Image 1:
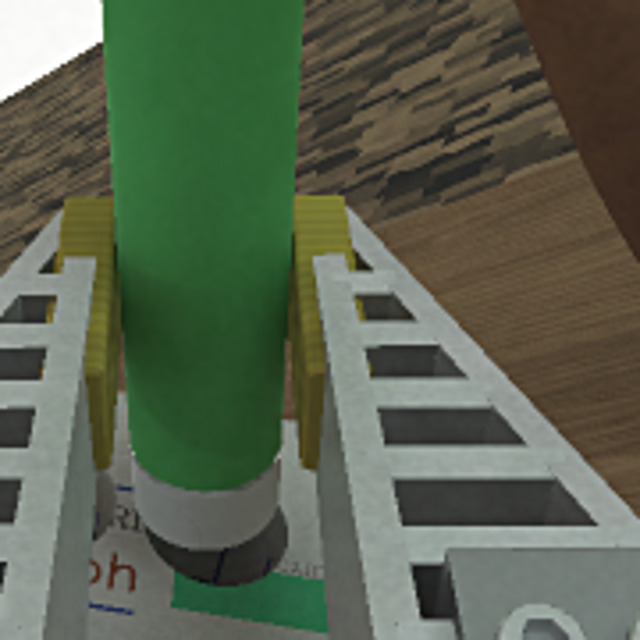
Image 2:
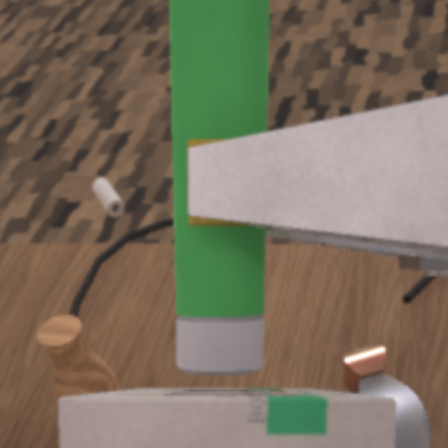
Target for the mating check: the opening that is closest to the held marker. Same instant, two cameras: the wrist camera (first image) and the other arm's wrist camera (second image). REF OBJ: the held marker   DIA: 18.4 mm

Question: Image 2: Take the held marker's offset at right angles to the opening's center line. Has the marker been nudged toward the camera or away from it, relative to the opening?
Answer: Toward it

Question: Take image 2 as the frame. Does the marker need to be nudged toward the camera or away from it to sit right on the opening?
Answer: Away from it

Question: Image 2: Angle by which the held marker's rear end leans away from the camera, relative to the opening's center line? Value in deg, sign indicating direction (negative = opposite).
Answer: -10

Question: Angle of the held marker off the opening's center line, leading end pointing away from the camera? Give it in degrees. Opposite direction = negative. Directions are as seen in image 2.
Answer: +10

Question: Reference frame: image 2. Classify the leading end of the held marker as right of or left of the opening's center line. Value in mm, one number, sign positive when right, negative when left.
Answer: -1

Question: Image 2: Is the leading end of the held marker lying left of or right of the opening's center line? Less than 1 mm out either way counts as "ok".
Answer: ok
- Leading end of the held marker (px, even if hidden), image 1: (206, 496)
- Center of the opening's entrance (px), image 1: (216, 524)
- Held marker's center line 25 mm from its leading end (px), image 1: (204, 350)
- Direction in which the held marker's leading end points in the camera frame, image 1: [0.04, 0.78, 0.63]
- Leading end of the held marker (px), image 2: (220, 369)
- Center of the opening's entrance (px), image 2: (222, 389)
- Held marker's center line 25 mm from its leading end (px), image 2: (219, 245)
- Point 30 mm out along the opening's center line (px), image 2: (223, 246)
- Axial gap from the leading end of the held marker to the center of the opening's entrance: 4 mm
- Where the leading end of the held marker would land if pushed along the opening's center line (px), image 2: (220, 389)
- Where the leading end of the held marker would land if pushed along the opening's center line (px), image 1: (200, 517)
